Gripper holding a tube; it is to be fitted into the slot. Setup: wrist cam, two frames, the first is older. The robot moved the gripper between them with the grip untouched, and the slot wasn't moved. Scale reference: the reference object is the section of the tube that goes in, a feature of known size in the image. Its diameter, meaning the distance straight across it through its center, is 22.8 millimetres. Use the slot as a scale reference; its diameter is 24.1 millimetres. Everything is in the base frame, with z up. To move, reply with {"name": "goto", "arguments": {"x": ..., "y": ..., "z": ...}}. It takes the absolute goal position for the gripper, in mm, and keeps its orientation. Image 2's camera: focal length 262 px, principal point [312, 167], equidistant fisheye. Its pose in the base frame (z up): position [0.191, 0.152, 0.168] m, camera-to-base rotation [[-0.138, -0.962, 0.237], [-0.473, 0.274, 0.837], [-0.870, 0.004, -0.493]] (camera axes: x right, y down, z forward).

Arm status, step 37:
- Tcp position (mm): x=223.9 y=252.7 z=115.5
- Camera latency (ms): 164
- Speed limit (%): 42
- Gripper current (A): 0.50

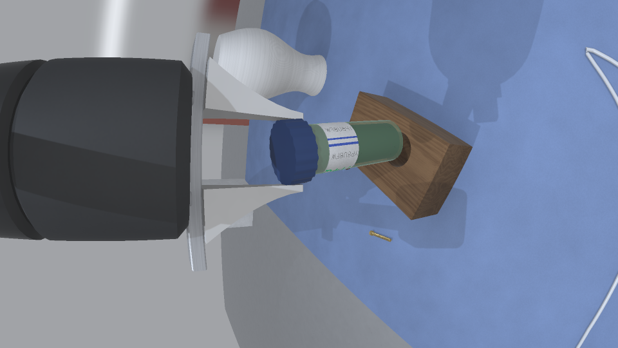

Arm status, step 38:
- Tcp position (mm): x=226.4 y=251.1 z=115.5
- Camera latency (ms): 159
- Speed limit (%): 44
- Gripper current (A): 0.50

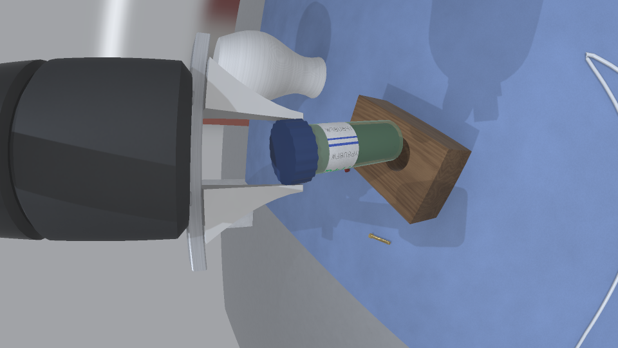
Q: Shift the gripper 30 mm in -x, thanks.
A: {"name": "goto", "arguments": {"x": 196.4, "y": 251.1, "z": 115.5}}
